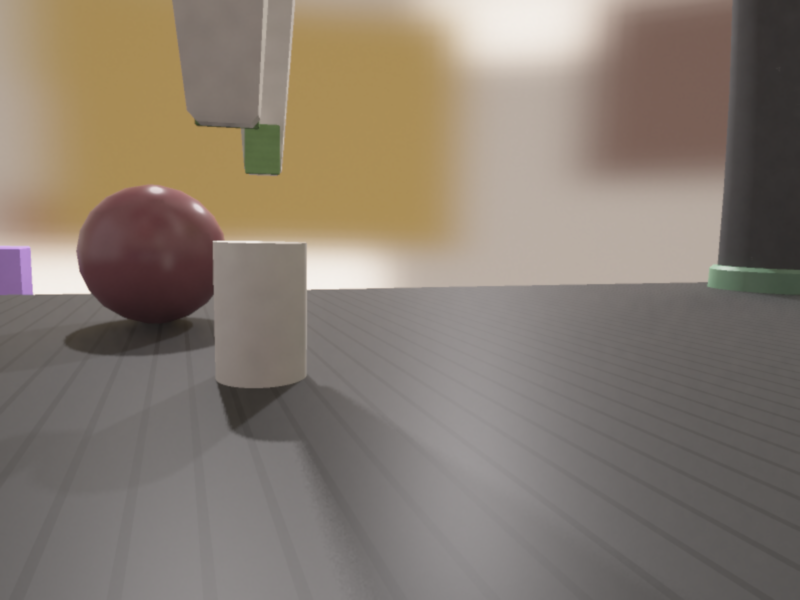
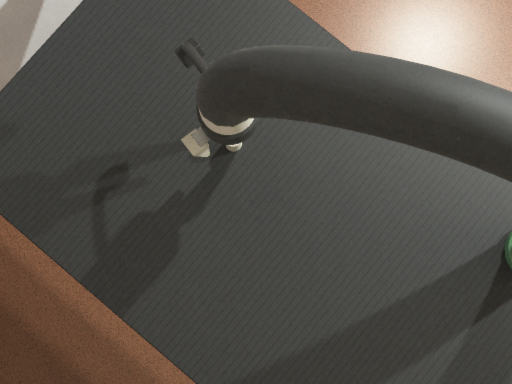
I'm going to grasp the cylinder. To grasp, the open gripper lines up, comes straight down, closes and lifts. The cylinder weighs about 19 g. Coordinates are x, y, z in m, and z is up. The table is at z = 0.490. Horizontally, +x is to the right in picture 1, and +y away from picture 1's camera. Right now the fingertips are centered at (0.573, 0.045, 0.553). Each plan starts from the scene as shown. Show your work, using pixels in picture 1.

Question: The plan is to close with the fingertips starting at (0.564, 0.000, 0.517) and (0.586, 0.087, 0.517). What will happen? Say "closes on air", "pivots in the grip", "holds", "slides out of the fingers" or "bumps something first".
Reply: Open fingertips: (151, 304) and (319, 275)
Their height above the table: 0.027 m
Way in: clear.
The fingers overlap it by 0.012 m from their tips.
Width at the pads: 0.025 m
Once gripped, the pads press on it head-on.
Weight: about 19 g
Center of mass: (261, 309), 0.001 m horizontally from the middle of where it's gripped
The pads can hold that.
Answer: holds

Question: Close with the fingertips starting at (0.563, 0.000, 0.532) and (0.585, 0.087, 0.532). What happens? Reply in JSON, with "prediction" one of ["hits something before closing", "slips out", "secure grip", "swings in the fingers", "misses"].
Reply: Open fingertips: (144, 228) and (317, 232)
Their height above the table: 0.042 m
Way in: clear.
Between the pads: nothing. They close 0.003 m short of it.
Answer: {"prediction": "misses"}

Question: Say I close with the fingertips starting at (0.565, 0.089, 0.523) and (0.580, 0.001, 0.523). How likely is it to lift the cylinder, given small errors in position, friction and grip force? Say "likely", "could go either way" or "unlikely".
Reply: Open fingertips: (263, 257) and (230, 277)
Their height above the table: 0.033 m
Way in: clear.
The fingers overlap it by 0.006 m from their tips.
Width at the pads: 0.025 m
Once gripped, the pads press on it head-on.
Weight: about 19 g
Center of mass: (261, 309), 0.003 m horizontally from the middle of where it's gripped
The pads can hold that.
Answer: likely

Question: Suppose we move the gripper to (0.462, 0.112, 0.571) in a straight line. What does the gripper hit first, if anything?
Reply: Path of the gripper's tip: (250, 157) to (17, 128)
Height above the table: 0.063 m to 0.081 m
Nothing is in the way.
Answer: Nothing

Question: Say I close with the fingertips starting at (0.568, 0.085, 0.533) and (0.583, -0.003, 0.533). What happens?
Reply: Open fingertips: (266, 229) and (234, 227)
Their height above the table: 0.043 m
Way in: clear.
Between the pads: nothing. They close 0.004 m short of it.
Answer: The fingers miss it, and close on air.

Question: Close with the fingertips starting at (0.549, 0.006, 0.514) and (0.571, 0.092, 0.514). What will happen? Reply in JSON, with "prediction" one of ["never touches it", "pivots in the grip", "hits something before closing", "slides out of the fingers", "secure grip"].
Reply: Open fingertips: (95, 313) and (281, 281)
Their height above the table: 0.024 m
Way in: clear.
The fingers overlap it by 0.015 m from their tips.
They meet a corner or a slope.
That's too steep for friction to hold.
Answer: {"prediction": "slides out of the fingers"}
